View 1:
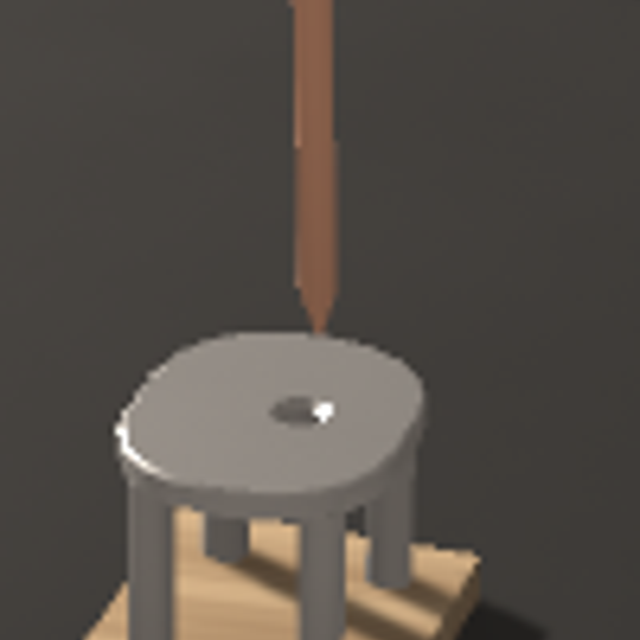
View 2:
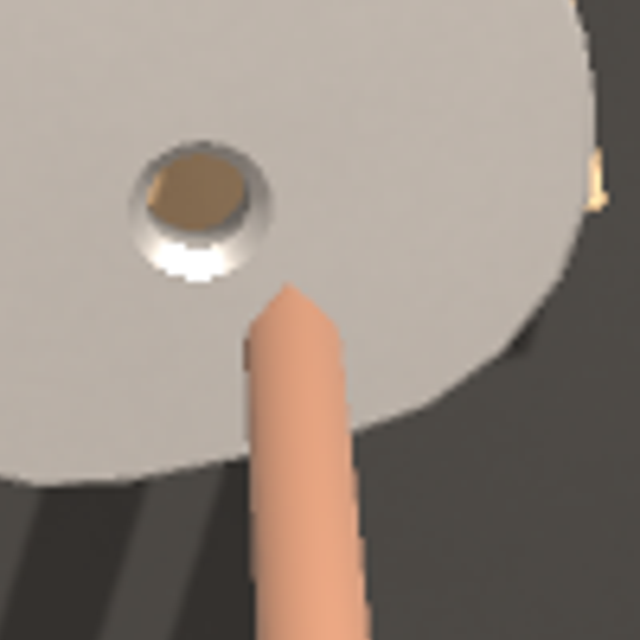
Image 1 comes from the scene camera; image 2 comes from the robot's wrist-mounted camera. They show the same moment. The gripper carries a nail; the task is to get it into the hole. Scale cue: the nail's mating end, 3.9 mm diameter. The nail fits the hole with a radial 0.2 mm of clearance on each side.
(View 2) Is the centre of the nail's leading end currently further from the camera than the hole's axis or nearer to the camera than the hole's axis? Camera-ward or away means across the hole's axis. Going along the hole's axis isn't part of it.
Further
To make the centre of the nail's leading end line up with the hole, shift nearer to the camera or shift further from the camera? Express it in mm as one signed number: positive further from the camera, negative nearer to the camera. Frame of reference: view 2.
-1.2
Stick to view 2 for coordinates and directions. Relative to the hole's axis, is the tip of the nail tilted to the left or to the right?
Right
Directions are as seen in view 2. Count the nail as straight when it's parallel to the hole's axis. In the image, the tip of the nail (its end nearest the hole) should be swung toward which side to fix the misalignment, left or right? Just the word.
left
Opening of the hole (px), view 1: x=300, y=411
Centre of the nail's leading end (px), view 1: x=319, y=335
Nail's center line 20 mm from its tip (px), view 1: x=315, y=170
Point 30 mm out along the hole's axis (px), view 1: x=303, y=154
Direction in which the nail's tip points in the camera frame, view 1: [-0.02, 0.83, 0.55]
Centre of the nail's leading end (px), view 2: x=288, y=290
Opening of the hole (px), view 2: x=200, y=210
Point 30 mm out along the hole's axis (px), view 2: x=271, y=512
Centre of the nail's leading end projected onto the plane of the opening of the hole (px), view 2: x=269, y=219
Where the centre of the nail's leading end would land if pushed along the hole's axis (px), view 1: x=318, y=401
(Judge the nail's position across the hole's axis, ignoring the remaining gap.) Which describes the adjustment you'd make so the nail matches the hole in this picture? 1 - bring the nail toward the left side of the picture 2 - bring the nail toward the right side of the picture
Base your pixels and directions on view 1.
1
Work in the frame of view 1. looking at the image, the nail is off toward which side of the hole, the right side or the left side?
the right side
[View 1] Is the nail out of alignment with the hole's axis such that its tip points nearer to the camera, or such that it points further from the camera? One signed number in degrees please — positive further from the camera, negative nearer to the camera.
4.0
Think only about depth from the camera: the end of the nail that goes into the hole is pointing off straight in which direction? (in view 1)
Away from the camera
